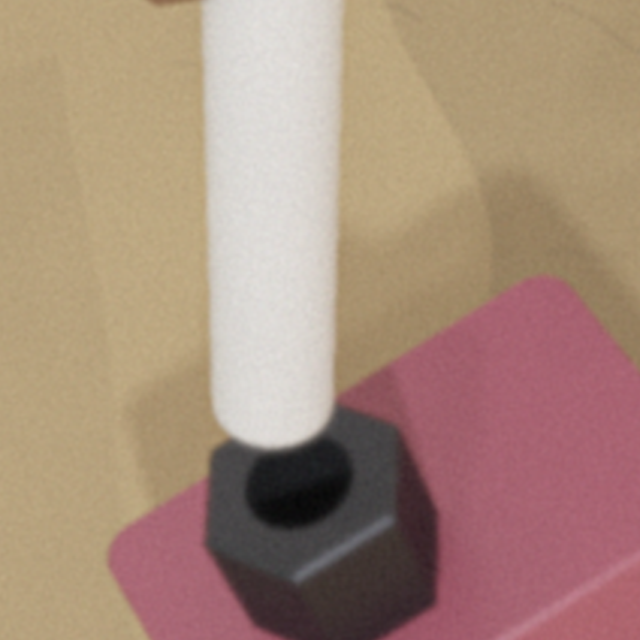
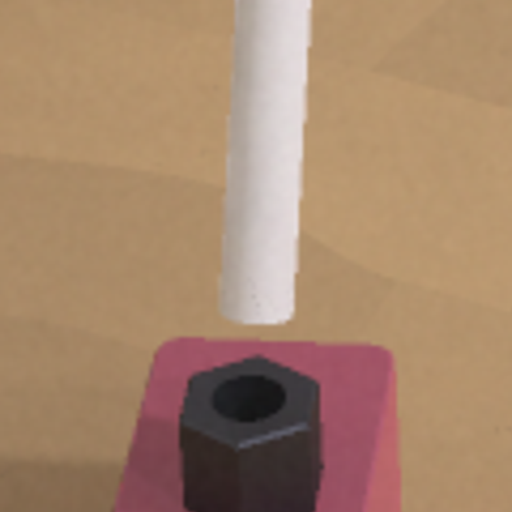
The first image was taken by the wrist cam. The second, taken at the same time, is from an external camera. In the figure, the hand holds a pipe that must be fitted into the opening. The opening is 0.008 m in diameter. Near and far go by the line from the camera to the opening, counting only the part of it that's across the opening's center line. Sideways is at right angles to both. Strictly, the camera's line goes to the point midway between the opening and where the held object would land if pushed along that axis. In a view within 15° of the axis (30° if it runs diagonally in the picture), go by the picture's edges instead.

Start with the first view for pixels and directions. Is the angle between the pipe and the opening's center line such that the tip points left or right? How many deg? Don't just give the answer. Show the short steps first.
Tip at (272, 400)
30 mm back along its center line: (272, 55)
If it were straight, that would be at (115, 105)
The difference has a component of 162.1 px right
At about 17.5 px/mm, that's 162.1 / 17.5 = 9.3 mm
Its top leans asin(9.3 / 30) = 18° that way, so its tip points left
=> Left, 18°

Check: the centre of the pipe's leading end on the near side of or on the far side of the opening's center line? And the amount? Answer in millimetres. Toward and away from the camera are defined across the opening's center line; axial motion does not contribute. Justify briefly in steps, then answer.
The first view: tip at (272, 400), opening at (298, 481)
The second view: tip at (256, 312), opening at (248, 398)
Let g be the gap along the axis, d the offset away from the first view's camera, and s the offset to the right in the first view
s ≈ 1.1 mm
In the first view it looks 5.6 mm out along the axis: 0.61 g + 0.79 d = 5.6
In the second view it looks 1.3 mm across the axis (right is positive): -0.97 d + 0.26 s = 1.3
Solving: g = 10.5 mm, d = -1.0 mm
=> Near side, 1.0 mm

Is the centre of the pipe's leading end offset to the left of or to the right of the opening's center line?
Right
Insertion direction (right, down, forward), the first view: [0.30, 0.51, 0.80]
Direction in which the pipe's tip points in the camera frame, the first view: [0.00, 0.61, 0.79]
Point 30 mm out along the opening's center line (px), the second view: (233, 163)
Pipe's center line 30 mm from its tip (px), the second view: (271, 36)
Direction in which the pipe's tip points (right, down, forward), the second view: [-0.06, 0.98, 0.17]
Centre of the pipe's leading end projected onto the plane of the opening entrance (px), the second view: (261, 393)
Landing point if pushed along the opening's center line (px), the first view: (318, 485)

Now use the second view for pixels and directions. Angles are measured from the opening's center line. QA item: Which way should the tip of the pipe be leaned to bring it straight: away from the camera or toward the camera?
The tip should be leaned 17° away from the camera.

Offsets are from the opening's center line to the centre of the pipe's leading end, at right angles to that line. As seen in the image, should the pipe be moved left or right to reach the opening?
Left

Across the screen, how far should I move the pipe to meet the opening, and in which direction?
1.3 mm to the left
